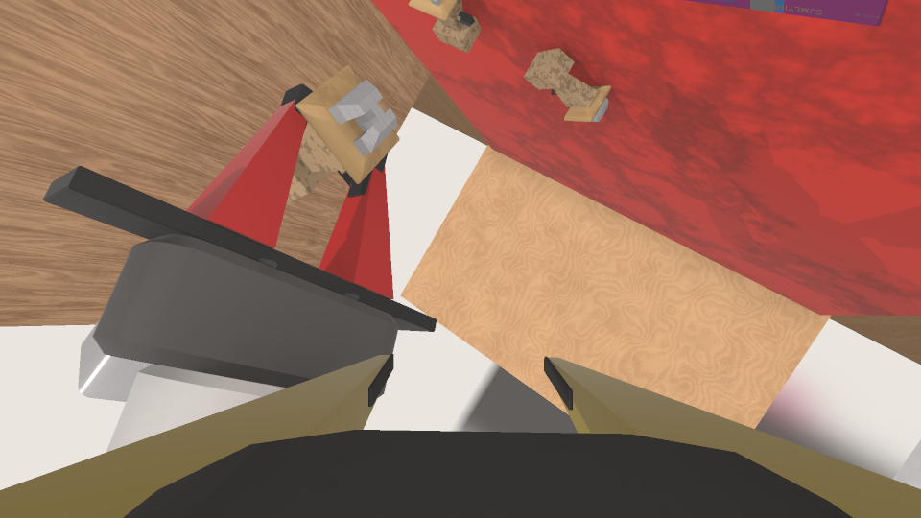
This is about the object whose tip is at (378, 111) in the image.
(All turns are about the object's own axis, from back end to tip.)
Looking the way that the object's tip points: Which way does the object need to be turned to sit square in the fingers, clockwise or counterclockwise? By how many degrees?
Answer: clockwise, 25.4 degrees
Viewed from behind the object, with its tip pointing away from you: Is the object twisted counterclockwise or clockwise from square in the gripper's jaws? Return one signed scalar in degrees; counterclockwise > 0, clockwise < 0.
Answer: 25.4
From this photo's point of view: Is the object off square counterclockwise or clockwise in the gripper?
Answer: clockwise
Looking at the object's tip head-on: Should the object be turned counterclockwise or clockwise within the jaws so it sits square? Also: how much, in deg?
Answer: counterclockwise, 25.4 degrees
